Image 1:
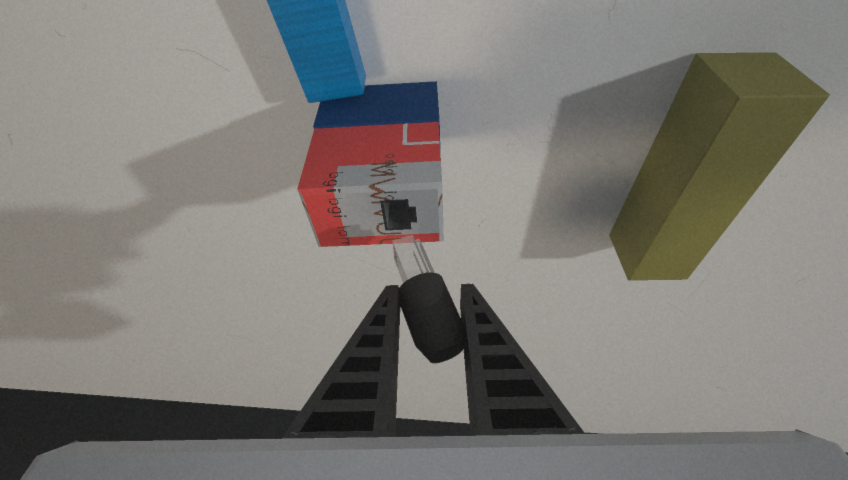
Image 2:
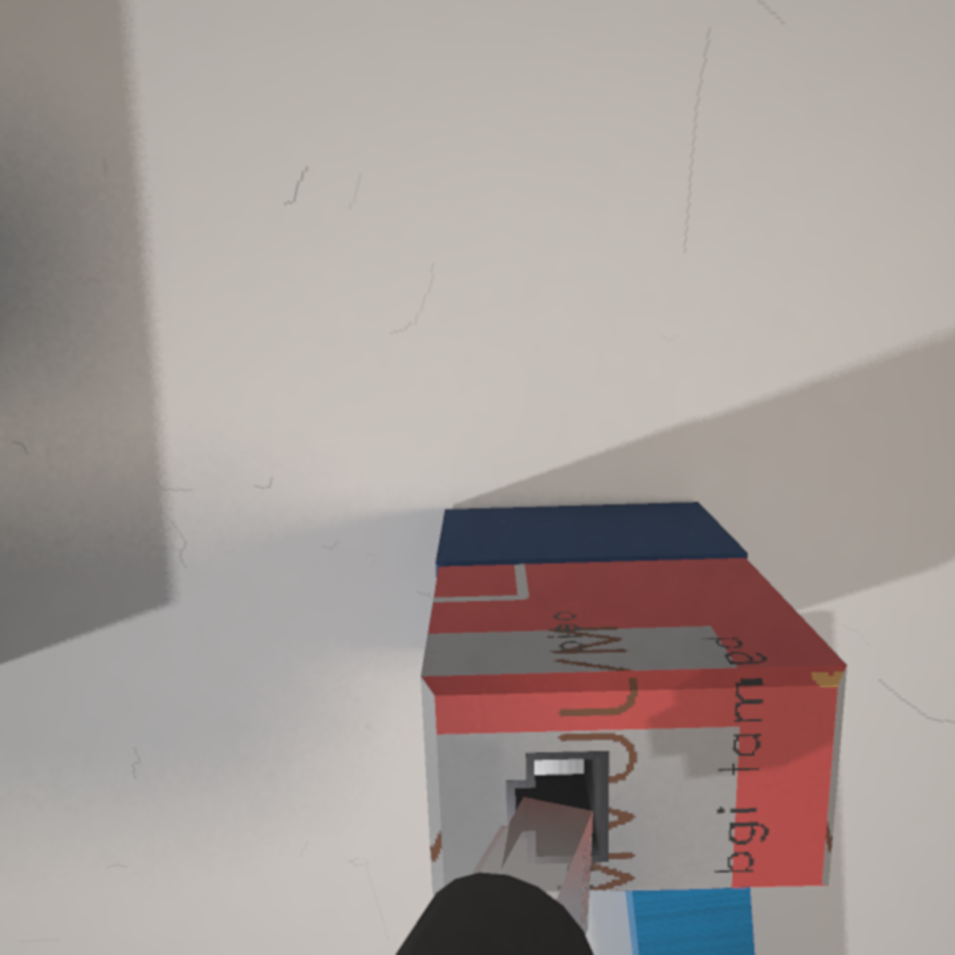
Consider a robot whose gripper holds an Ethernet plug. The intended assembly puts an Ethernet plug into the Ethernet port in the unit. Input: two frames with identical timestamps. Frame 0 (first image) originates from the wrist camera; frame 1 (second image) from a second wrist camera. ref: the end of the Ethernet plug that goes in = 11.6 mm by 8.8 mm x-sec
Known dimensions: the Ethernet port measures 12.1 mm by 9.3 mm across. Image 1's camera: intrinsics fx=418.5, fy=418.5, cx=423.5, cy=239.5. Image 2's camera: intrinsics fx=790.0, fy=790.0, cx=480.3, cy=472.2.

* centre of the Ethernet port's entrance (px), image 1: [396, 215]
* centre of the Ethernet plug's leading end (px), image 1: [403, 247]
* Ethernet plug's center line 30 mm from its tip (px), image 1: [437, 331]
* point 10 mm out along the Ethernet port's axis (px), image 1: [395, 237]
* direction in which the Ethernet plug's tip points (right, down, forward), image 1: [-0.35, -0.77, 0.53]
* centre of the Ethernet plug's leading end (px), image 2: [556, 861]
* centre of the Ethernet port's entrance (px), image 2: [567, 808]
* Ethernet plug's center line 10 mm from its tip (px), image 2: [526, 928]
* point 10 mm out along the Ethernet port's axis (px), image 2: [578, 874]
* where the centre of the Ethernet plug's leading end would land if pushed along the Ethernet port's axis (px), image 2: [547, 785]
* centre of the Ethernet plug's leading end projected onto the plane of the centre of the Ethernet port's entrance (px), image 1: [403, 221]
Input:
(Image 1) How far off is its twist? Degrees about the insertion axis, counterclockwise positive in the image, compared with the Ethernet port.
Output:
-1.9
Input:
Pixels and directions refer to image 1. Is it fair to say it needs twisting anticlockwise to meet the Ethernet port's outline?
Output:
Yes
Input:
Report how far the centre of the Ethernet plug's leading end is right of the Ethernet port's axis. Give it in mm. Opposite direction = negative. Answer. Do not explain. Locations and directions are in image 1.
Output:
2.6
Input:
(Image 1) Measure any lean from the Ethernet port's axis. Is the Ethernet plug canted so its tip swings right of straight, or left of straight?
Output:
Left
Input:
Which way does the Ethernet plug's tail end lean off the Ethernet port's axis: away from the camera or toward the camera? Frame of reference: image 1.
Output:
away
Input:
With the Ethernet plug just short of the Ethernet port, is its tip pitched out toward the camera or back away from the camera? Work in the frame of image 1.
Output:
Out toward the camera
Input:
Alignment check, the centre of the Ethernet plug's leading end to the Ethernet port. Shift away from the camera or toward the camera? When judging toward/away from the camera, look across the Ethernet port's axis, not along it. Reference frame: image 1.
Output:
toward
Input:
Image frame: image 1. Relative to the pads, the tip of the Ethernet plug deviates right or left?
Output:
left
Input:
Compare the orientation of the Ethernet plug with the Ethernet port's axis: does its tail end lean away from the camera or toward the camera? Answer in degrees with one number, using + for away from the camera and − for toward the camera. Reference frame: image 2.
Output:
-10.7
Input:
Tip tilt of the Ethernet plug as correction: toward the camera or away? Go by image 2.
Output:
As correction, the tip should be tilted 10.7° toward the camera.
